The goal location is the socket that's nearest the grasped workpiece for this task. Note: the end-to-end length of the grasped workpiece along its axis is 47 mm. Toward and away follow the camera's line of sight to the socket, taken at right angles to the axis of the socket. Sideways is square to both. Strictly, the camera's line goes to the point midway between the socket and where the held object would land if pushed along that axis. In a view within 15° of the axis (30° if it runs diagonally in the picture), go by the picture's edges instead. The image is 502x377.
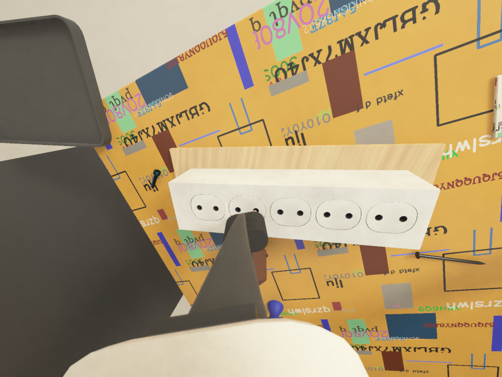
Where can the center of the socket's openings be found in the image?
[246, 210]

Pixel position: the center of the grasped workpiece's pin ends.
[245, 213]

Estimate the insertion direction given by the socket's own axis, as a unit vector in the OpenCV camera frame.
[0.21, -0.39, 0.90]

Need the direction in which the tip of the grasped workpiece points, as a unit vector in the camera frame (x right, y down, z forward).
[-0.03, -0.34, 0.94]

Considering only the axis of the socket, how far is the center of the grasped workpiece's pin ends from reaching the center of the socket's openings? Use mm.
7.3 mm

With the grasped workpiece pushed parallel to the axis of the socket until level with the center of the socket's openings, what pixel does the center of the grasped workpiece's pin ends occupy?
[247, 210]

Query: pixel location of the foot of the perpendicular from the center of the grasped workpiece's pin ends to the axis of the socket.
[245, 213]

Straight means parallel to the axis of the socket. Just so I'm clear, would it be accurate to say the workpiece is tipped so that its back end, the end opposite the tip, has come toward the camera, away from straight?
Yes

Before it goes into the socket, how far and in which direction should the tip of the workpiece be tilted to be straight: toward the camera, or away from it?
8.9° toward the camera

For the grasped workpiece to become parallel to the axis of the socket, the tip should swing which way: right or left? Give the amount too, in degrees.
11.4° right

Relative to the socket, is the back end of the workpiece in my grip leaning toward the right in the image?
Yes

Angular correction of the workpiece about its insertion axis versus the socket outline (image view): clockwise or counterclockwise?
clockwise
